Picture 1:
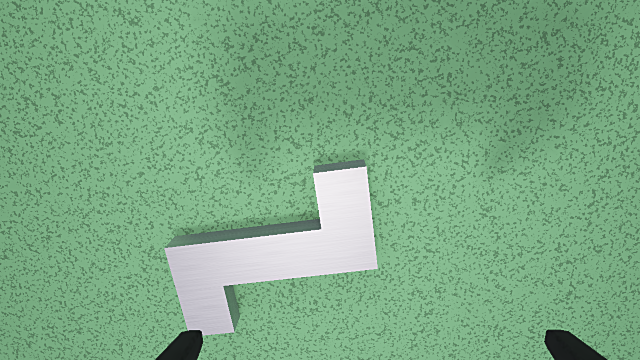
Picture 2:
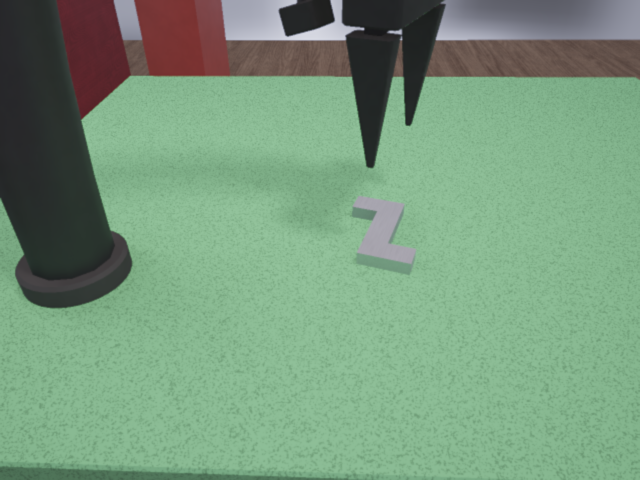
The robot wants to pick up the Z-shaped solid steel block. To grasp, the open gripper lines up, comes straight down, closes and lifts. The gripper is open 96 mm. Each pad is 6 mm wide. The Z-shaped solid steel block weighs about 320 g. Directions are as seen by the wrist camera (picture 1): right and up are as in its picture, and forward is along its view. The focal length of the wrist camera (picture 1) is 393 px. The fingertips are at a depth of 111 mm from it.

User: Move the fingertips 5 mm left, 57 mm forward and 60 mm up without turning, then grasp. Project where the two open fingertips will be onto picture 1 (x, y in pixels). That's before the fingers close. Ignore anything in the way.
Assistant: (229, 144) and (454, 140)

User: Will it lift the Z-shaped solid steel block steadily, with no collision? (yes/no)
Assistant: no
